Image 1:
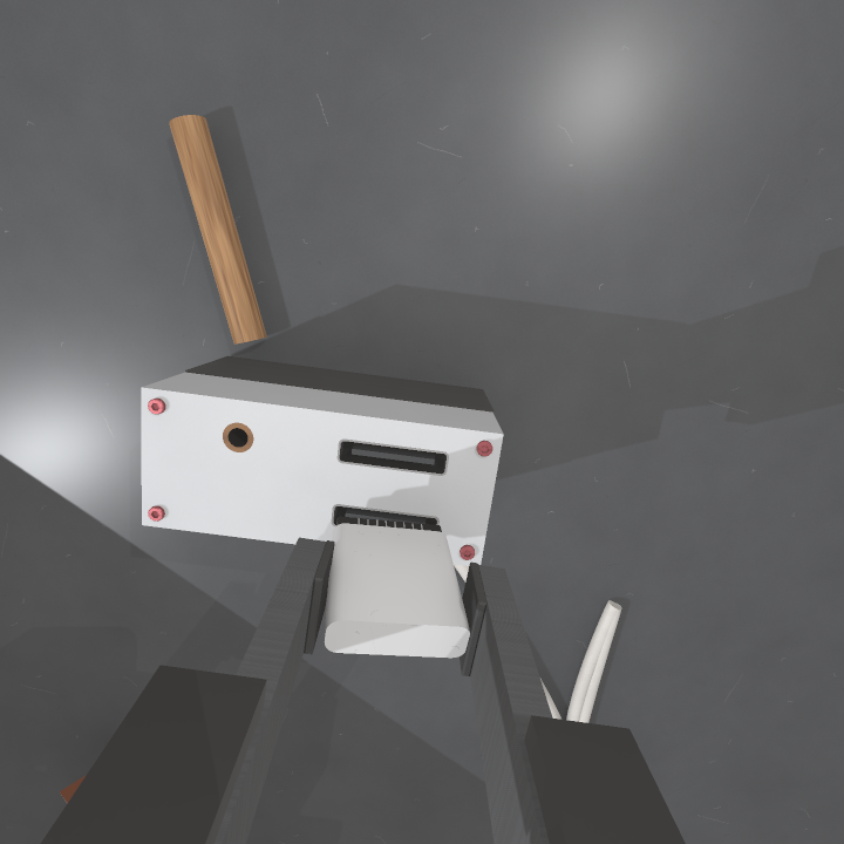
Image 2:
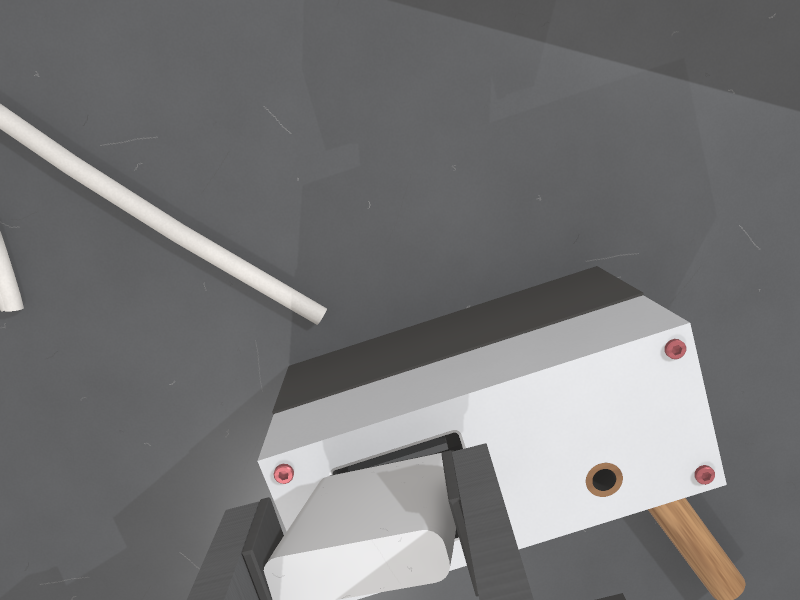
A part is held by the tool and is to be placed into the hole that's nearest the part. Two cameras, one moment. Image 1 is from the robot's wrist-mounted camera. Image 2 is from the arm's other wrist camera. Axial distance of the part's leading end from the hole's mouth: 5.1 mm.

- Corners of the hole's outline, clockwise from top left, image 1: (334, 505), (437, 518), (434, 537), (333, 524)
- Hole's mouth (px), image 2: (398, 463)
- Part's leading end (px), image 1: (388, 528)
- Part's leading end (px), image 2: (393, 474)
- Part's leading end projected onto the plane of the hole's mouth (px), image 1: (389, 521)
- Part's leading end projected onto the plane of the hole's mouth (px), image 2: (392, 465)
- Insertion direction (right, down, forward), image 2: [-0.04, -0.24, 0.97]

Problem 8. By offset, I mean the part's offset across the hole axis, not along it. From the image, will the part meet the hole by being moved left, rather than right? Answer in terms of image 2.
No

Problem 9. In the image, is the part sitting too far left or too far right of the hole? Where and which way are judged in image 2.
Left
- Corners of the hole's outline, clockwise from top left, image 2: (330, 471), (457, 431), (465, 454), (339, 494)
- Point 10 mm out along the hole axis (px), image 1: (382, 534)
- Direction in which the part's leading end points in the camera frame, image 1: [-0.11, -0.40, 0.91]
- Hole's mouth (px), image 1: (385, 521)

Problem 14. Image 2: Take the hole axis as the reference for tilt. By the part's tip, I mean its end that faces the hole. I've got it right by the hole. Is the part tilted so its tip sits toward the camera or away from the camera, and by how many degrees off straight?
Tip away from the camera, 6°

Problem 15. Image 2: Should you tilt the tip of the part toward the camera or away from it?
toward

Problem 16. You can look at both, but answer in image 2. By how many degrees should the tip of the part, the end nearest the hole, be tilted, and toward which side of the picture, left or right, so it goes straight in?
10° to the left

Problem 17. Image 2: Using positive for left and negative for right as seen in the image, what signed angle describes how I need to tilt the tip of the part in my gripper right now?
10°
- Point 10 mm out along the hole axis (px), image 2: (399, 481)
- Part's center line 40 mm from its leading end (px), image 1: (396, 616)

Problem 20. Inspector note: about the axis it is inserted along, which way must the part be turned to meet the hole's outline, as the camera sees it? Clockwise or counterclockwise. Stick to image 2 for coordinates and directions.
counterclockwise

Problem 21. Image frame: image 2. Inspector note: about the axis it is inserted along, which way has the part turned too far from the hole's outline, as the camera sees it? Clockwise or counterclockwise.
clockwise
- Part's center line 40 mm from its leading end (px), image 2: (362, 549)
